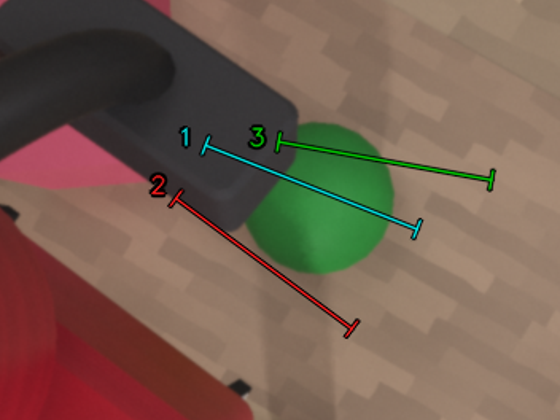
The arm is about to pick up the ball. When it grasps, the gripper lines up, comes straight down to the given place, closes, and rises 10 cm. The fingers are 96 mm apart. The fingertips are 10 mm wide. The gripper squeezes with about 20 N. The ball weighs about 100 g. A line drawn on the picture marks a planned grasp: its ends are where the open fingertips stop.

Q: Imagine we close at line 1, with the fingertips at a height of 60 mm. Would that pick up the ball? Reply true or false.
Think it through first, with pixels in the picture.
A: Open fingertips: (205, 145) and (417, 229)
Way in: clear.
The fingers overlap it by 9 mm from their tips.
They meet a corner or a slope.
That's too steep for friction to hold.
Answer: false
